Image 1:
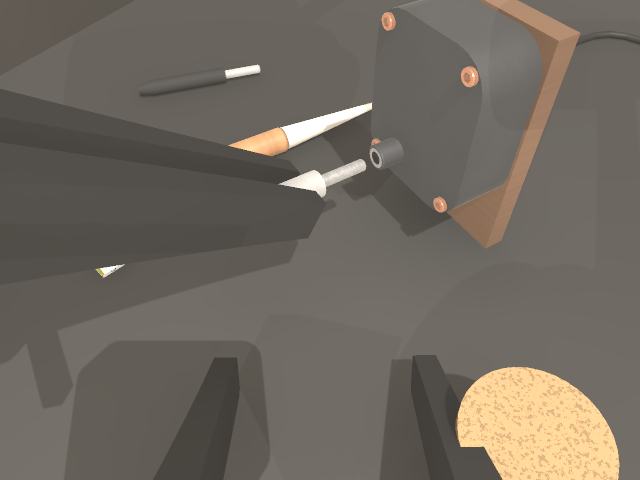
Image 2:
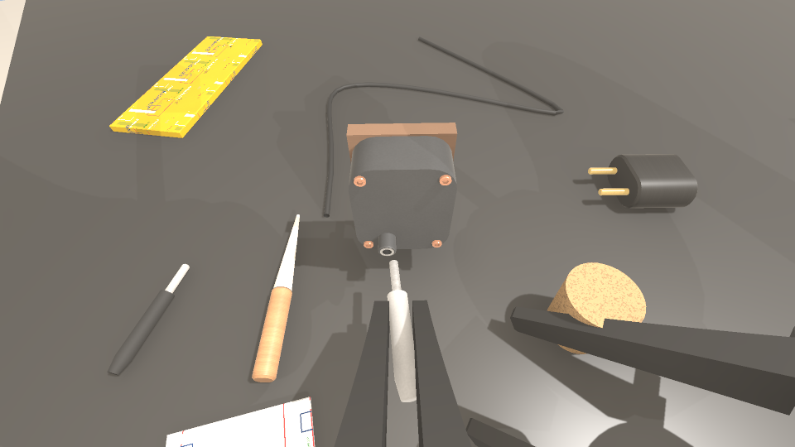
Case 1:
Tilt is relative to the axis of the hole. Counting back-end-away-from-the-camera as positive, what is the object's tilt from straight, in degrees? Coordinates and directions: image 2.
-5 degrees
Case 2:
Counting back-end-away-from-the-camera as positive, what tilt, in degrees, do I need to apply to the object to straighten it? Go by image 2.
5 degrees
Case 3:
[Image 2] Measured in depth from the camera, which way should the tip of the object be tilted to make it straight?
Toward the camera
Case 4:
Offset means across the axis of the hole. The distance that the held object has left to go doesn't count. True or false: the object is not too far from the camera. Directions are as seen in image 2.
True
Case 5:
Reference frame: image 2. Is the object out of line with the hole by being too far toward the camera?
Yes
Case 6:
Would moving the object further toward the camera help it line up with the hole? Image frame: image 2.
No
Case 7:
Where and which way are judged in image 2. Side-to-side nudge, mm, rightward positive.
-3.1 mm
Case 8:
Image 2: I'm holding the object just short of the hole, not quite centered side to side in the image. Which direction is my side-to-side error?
Rightward.
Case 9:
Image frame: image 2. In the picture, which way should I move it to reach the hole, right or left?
left
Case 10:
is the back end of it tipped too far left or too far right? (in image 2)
right
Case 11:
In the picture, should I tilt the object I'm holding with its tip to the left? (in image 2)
No
